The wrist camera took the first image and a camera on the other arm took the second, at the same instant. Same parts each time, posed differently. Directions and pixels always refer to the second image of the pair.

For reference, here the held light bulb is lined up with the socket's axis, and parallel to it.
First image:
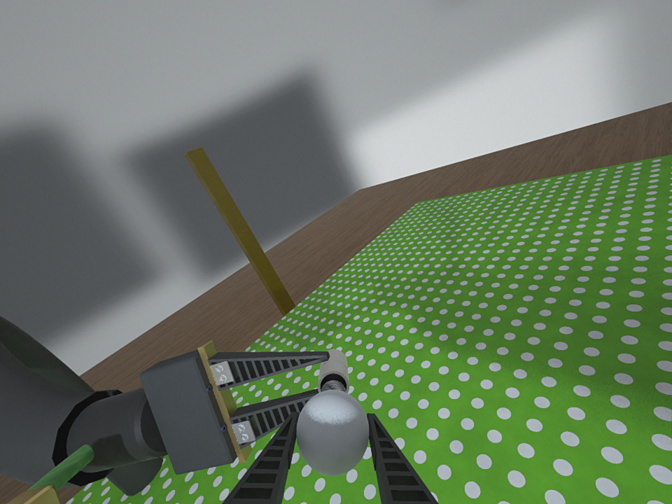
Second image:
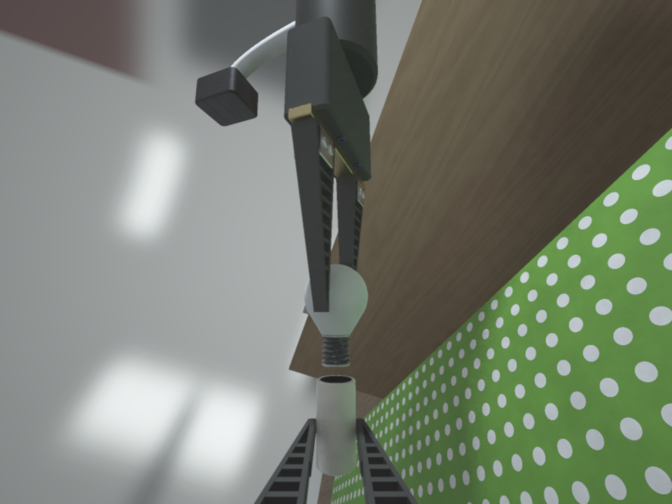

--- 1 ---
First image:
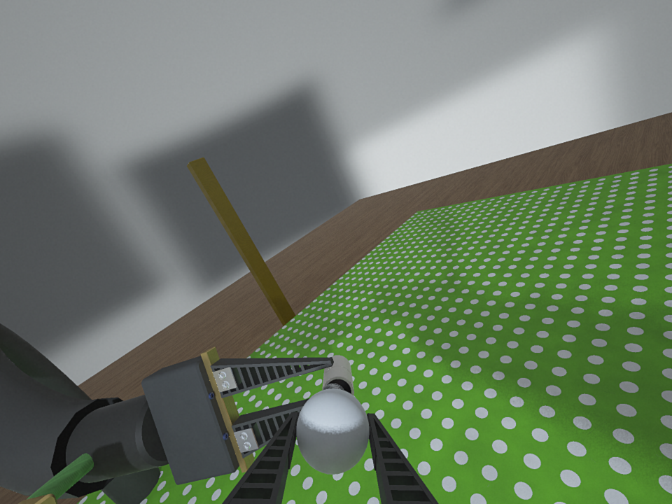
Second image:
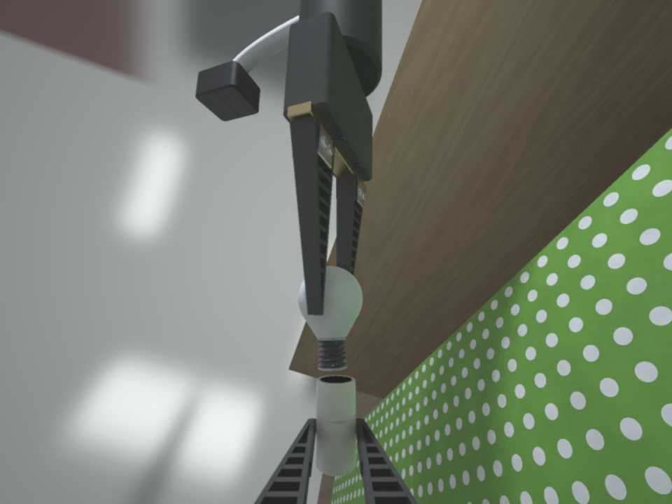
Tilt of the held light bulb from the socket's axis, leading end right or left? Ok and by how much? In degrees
right, 2°
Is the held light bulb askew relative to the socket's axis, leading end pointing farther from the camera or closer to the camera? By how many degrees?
closer, 1°
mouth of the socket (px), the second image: [336, 379]
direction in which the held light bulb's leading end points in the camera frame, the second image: [0.04, 0.98, -0.21]

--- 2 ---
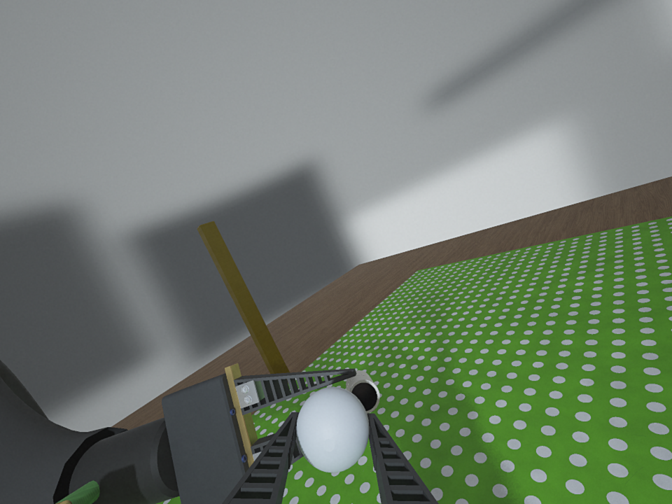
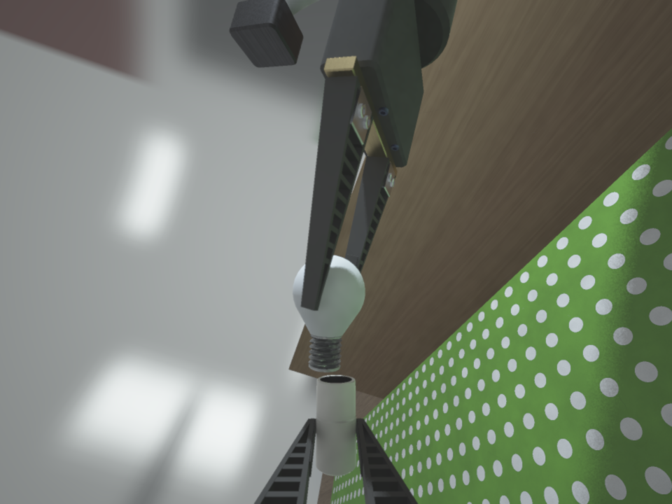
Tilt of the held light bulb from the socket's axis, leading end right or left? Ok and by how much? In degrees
left, 3°
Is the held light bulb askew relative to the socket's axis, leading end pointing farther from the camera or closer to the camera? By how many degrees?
farther, 7°
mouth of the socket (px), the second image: [336, 379]
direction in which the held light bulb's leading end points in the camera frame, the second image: [-0.06, 0.99, -0.08]

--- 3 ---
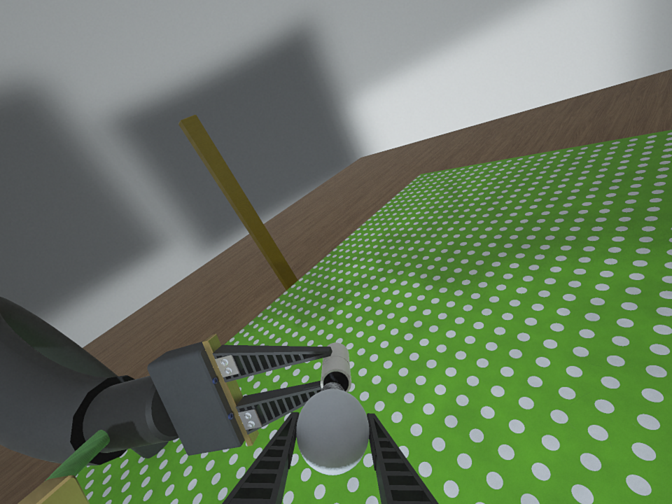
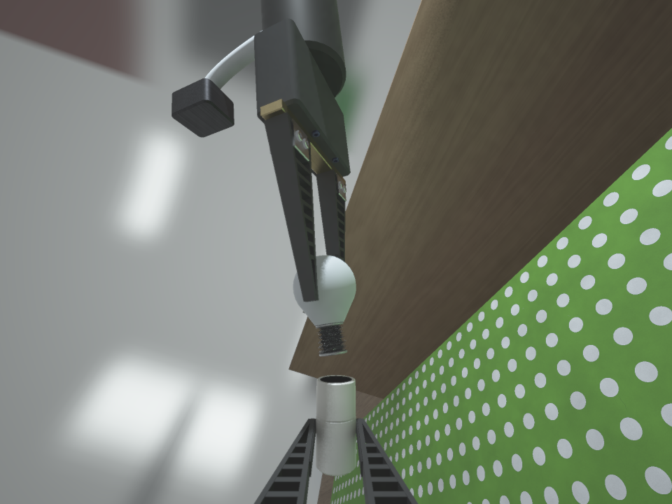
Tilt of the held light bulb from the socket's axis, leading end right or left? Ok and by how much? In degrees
right, 8°
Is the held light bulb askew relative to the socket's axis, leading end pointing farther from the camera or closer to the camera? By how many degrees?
closer, 4°
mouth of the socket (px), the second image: [336, 379]
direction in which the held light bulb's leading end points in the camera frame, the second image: [0.14, 0.95, -0.26]

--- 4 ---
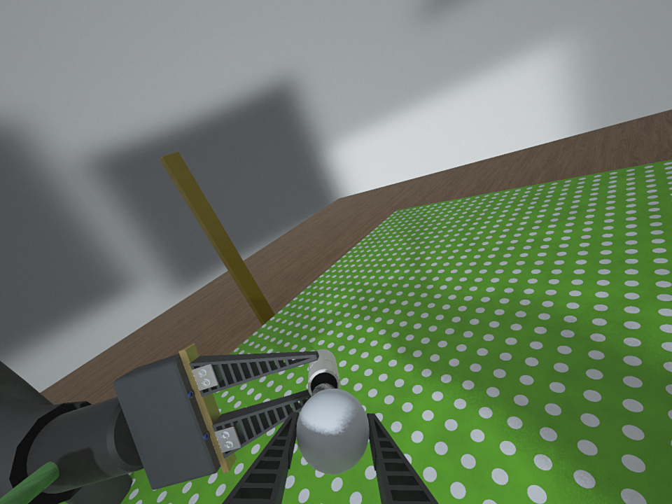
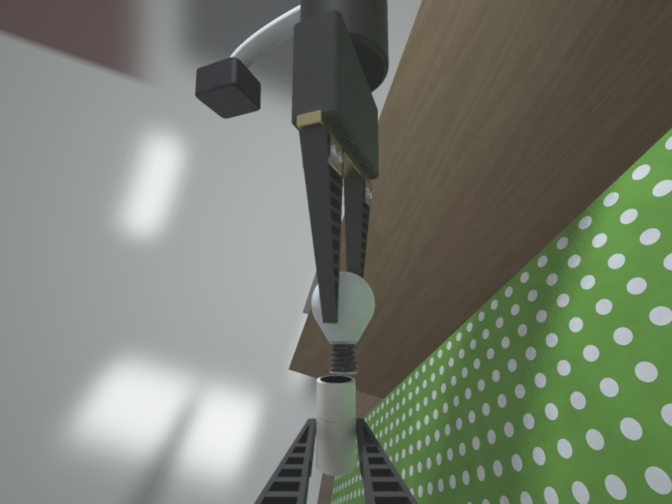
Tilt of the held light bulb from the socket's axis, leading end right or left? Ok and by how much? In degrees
0°
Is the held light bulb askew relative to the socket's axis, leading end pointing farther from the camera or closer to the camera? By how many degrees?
closer, 5°
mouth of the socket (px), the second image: [336, 379]
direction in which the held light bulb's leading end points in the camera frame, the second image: [0.00, 0.96, -0.29]

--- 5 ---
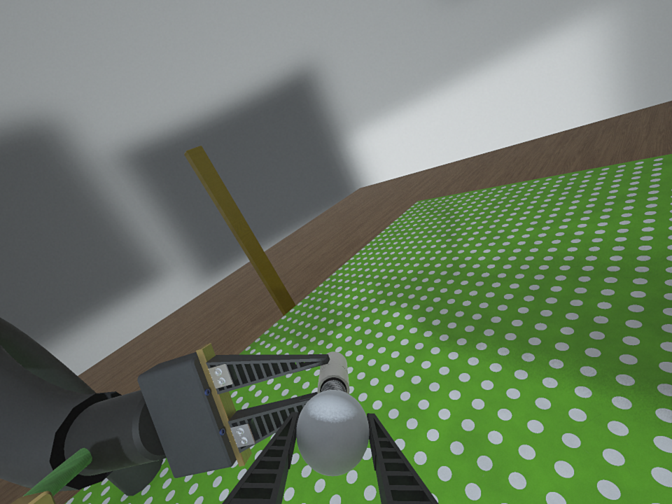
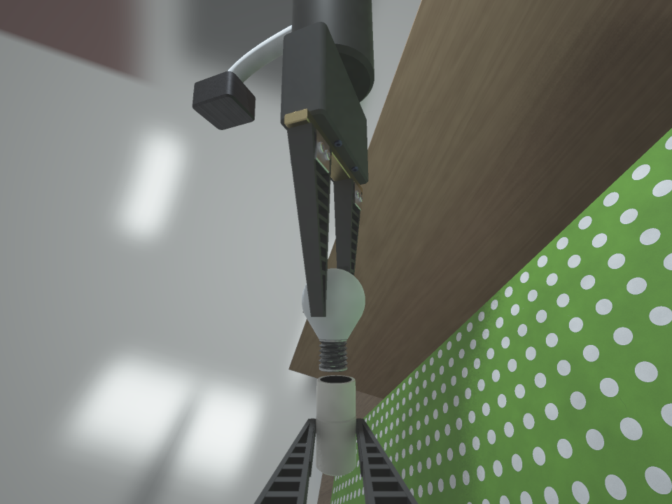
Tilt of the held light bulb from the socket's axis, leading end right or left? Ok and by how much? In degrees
0°
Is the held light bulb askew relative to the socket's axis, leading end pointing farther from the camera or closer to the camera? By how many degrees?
0°
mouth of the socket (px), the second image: [336, 379]
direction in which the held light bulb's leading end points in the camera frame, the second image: [0.00, 0.98, -0.20]
